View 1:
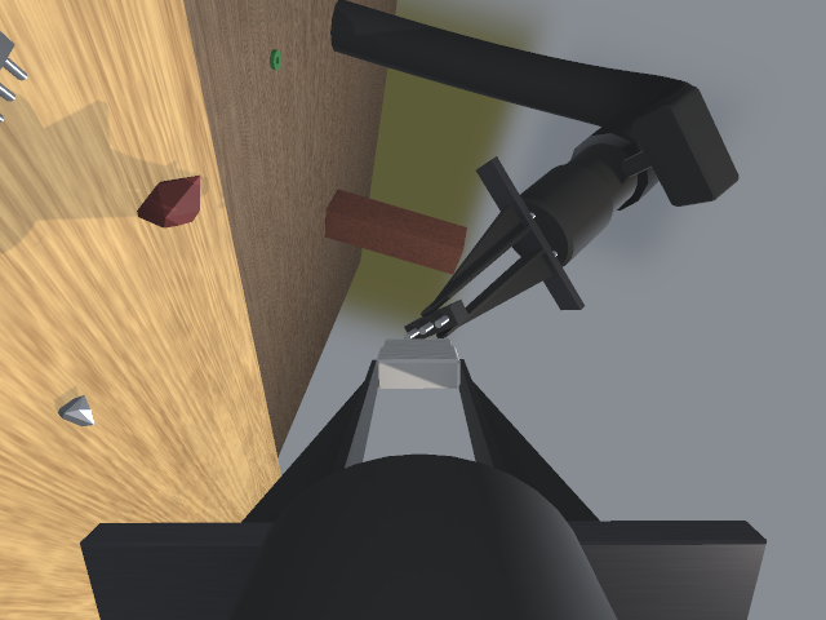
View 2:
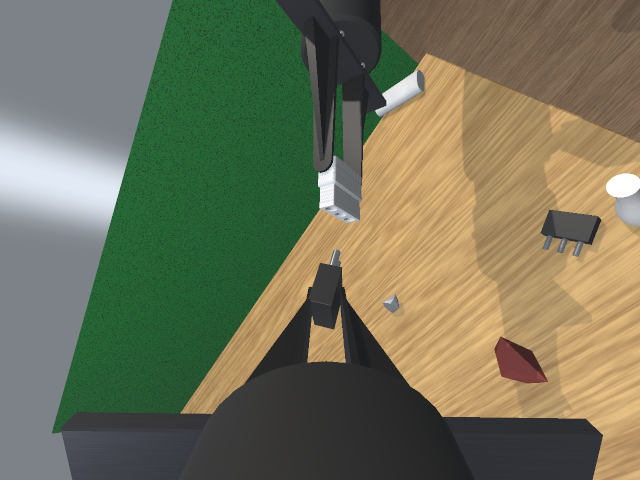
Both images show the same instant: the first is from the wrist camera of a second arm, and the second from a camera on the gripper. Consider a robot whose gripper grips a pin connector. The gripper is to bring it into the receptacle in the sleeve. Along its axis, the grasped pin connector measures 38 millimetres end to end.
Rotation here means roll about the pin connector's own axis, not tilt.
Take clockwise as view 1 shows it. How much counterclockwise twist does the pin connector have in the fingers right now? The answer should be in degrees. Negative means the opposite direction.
-4
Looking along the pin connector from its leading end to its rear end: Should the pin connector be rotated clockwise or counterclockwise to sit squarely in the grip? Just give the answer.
counterclockwise
